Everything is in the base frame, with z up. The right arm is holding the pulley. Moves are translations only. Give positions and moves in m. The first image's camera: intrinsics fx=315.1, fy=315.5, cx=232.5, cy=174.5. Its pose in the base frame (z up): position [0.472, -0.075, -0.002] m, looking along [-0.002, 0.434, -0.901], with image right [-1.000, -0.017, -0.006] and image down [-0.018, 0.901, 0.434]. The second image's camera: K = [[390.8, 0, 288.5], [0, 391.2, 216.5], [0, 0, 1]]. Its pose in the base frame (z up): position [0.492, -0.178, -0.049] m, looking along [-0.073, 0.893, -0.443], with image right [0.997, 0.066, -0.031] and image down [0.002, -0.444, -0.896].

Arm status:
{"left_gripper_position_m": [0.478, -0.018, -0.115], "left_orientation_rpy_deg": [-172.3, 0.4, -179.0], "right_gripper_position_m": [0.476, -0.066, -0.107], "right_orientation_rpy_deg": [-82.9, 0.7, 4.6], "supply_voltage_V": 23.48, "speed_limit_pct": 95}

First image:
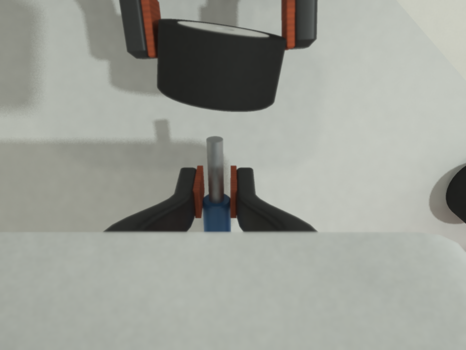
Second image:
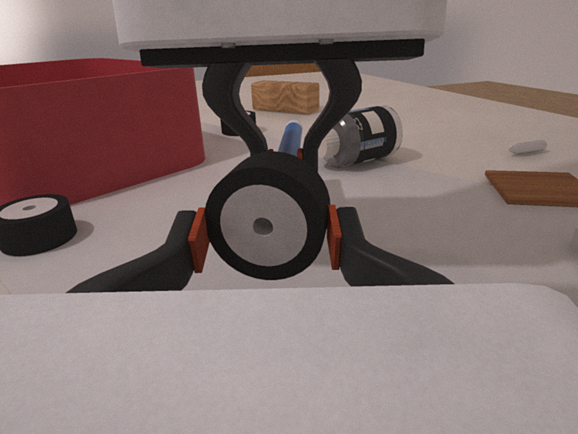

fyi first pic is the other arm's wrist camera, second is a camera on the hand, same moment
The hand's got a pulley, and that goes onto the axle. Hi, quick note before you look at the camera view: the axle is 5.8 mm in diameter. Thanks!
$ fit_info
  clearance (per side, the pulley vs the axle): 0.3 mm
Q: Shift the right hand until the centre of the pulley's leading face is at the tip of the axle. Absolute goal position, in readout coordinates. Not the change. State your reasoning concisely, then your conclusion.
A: Now at [0.476, -0.066, -0.107]
Move by [0.001, 0.015, 0.001]
x: 0.476 + 0.001 = 0.477
y: -0.066 + 0.015 = -0.051
z: -0.107 + 0.001 = -0.106
So: [0.477, -0.051, -0.106]
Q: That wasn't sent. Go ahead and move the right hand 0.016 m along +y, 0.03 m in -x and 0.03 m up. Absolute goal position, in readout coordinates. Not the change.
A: [0.446, -0.050, -0.077]
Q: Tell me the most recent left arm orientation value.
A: [-172.3, 0.4, -179.0]
